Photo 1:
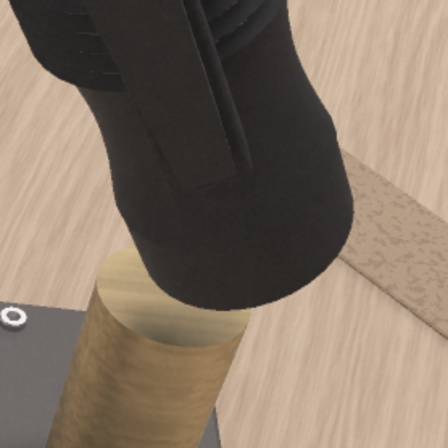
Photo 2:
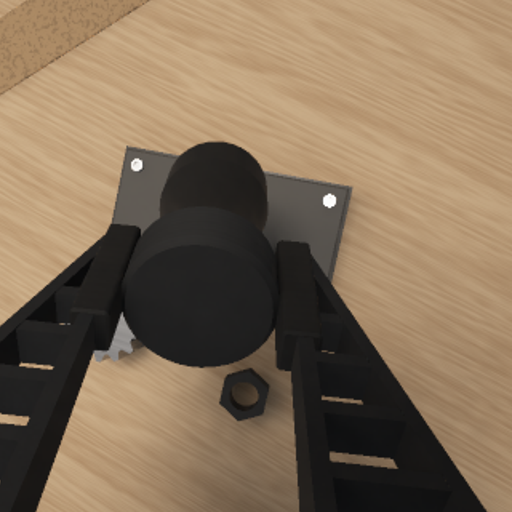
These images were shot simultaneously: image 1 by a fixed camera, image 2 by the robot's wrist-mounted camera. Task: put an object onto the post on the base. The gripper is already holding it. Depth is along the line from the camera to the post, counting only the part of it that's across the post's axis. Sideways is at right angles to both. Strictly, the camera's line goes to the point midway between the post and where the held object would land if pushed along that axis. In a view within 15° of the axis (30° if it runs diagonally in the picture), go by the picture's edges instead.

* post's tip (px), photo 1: (173, 293)
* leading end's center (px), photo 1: (244, 226)
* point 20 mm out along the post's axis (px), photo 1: (217, 171)
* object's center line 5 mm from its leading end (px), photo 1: (235, 201)
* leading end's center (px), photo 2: (216, 189)
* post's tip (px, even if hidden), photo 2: (208, 210)
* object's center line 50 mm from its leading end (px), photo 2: (200, 299)
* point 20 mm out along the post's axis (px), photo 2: (196, 202)
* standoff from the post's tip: 15 mm
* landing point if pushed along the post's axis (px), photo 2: (223, 197)
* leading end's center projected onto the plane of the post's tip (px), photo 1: (210, 315)
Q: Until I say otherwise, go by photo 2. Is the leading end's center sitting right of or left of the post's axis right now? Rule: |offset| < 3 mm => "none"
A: right
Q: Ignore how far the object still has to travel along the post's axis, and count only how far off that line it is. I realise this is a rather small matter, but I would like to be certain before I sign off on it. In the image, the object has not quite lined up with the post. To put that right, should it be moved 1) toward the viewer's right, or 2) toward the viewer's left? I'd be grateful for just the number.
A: 2
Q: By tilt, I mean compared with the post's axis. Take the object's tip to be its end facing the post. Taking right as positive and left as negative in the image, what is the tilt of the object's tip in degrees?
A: -3°
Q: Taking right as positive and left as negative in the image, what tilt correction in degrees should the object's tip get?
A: 3°
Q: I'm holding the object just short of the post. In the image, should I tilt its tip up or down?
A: Down
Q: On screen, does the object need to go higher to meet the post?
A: No
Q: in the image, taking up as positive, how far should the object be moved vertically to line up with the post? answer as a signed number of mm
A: -4 mm
